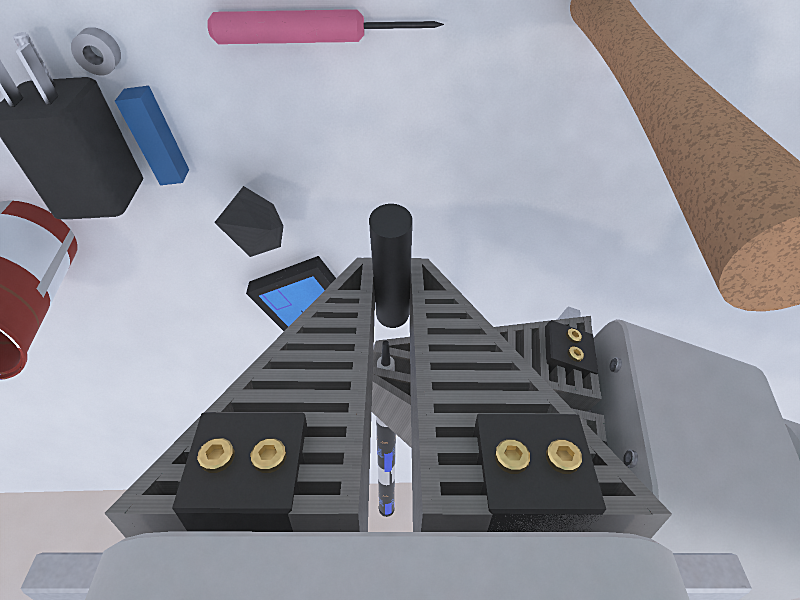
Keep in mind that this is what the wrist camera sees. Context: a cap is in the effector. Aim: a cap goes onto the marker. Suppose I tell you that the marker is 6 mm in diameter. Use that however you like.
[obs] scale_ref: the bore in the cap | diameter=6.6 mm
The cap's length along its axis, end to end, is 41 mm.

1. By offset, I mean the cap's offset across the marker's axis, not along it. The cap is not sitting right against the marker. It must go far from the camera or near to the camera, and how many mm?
Near to the camera, by 1.0 mm.
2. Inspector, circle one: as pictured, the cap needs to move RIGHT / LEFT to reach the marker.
Left
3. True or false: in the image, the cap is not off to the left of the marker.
True
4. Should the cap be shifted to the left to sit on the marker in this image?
Yes
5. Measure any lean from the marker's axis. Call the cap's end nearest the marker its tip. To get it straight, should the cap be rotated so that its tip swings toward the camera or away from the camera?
Toward the camera
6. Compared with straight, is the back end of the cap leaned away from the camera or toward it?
Toward the camera
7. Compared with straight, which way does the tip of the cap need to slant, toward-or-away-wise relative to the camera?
Toward the camera
